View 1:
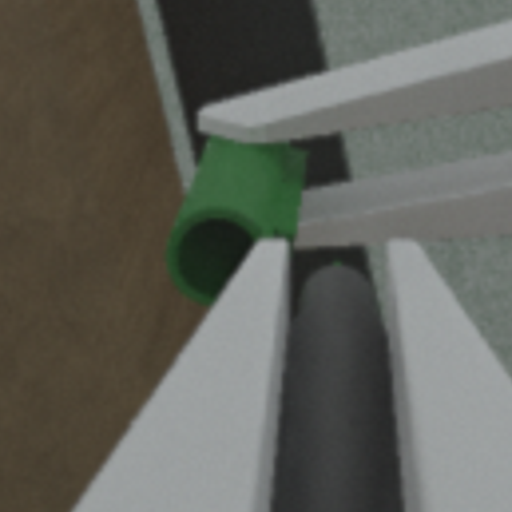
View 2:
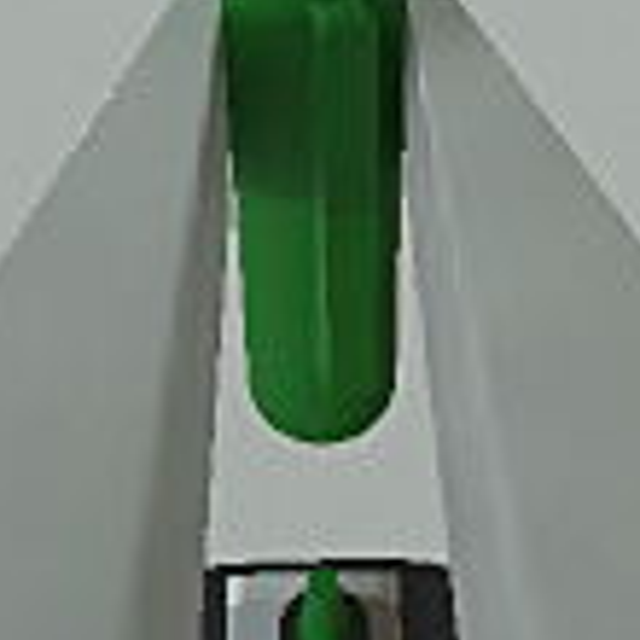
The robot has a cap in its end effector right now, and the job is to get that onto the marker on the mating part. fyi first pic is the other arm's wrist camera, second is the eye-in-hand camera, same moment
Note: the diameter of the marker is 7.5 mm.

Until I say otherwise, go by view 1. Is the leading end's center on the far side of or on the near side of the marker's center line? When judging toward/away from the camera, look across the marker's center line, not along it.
Far side
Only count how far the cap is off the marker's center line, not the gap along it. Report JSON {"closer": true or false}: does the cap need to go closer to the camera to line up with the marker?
{"closer": true}
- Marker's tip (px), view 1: (337, 275)
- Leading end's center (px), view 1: (217, 257)
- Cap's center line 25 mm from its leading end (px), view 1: (234, 199)
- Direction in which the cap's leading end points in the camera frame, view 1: [-0.01, 0.17, -0.99]
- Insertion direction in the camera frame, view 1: [0.00, 0.17, -0.99]
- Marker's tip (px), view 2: (323, 583)
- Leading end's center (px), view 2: (322, 377)
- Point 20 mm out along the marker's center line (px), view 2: (319, 455)
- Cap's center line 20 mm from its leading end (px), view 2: (318, 233)
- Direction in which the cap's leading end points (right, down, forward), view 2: [0.02, 0.64, 0.77]
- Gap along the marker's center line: 7.3 mm
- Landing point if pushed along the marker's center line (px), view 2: (323, 424)
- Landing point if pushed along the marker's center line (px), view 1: (212, 278)
